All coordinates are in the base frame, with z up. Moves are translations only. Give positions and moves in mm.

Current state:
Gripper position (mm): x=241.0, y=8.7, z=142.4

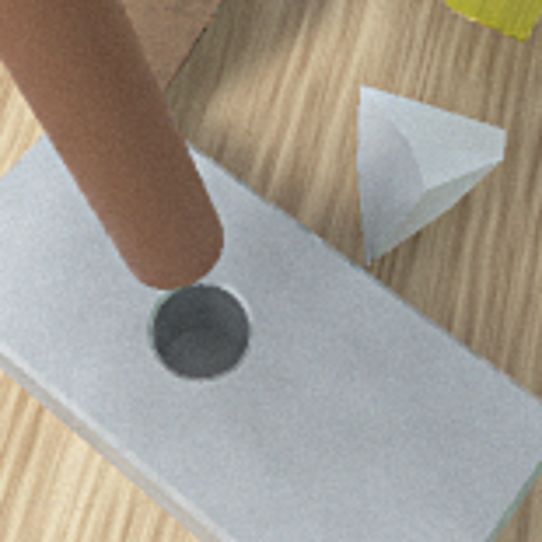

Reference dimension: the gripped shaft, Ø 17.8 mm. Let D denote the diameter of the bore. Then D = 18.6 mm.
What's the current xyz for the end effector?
x=241.0, y=8.7, z=142.4
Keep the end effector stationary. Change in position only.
x=0.0, y=0.0, z=0.0
